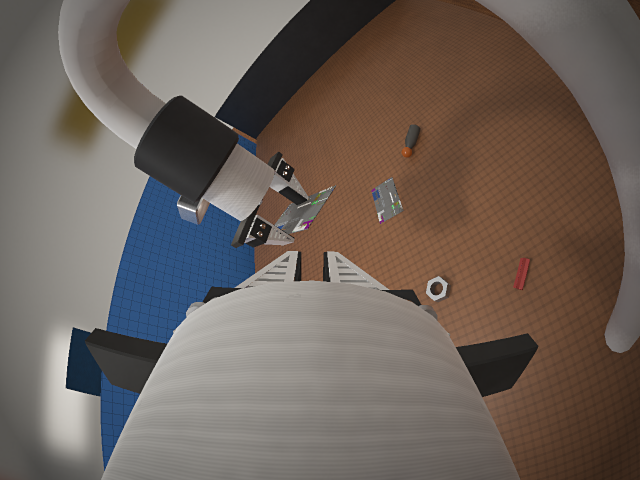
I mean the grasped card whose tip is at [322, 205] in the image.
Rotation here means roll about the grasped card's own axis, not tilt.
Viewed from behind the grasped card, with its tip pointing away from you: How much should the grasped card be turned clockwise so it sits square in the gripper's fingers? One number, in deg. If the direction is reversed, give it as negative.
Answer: 12
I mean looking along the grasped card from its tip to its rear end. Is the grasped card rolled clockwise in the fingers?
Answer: yes
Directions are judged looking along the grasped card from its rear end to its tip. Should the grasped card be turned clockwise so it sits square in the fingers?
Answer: yes
